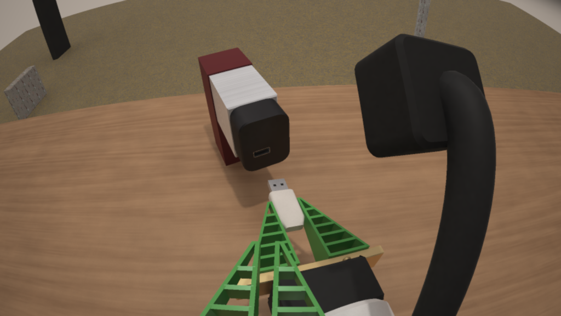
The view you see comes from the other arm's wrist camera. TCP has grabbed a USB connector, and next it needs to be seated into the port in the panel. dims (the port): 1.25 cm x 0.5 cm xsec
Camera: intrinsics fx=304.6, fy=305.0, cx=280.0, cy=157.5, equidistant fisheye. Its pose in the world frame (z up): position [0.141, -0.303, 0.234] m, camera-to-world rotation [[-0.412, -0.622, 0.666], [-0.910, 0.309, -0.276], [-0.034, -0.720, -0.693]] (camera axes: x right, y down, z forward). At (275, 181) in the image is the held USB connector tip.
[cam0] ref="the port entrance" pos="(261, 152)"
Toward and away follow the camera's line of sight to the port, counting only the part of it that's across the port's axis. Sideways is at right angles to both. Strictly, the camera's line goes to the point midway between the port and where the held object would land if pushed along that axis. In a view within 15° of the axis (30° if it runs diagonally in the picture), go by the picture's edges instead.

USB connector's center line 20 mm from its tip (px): (284, 202)
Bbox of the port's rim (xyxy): [253, 147, 269, 157]
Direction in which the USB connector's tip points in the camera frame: [-0.29, -0.65, 0.70]
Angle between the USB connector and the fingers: 0°
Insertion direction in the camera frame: [-0.41, -0.62, 0.67]
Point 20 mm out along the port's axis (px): (272, 169)
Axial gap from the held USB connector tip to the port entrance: 25.0 mm
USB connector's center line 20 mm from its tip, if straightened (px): (287, 201)
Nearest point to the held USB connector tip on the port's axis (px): (275, 174)
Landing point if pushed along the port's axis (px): (262, 159)

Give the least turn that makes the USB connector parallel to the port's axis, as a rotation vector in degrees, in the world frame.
[0, 0, 8]

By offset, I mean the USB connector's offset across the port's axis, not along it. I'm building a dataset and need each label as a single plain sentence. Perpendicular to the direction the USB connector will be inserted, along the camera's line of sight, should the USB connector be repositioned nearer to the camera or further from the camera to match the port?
It should be repositioned nearer to the camera.

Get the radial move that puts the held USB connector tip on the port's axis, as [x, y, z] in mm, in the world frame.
[0.0, 0.0, 7.1]

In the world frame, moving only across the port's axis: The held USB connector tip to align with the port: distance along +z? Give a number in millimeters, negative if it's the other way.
7.1

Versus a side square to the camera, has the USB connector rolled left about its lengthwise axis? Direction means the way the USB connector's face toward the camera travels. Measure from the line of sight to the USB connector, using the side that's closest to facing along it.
No

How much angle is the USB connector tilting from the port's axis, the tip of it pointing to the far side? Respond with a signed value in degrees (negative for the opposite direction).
3

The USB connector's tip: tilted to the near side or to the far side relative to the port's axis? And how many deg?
Far side, 3°

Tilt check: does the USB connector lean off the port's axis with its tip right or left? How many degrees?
Right, 7°

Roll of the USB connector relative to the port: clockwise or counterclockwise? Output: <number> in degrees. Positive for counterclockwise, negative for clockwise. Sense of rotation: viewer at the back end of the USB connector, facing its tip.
-10

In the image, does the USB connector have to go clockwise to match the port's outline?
No.
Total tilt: 8°
